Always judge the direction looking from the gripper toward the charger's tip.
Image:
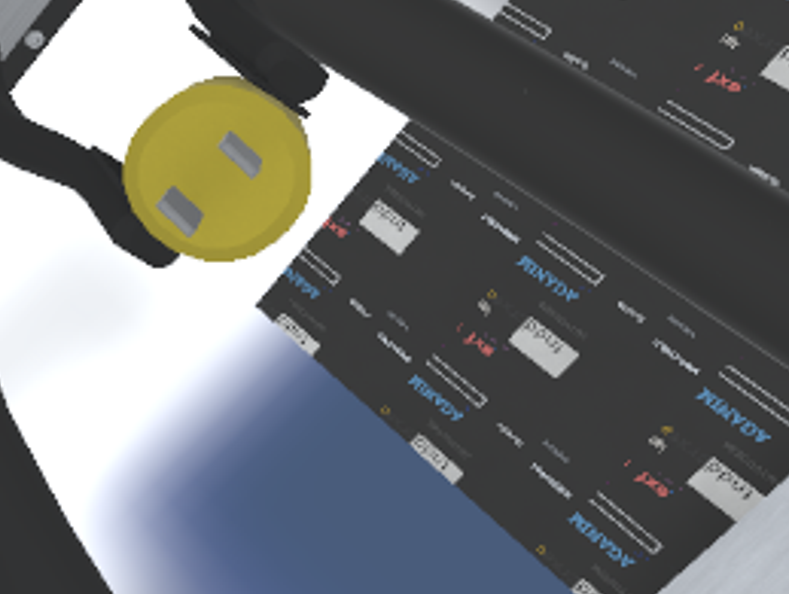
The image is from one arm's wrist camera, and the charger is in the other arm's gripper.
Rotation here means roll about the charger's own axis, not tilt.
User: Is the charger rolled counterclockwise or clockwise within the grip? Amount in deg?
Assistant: Counterclockwise, 6°
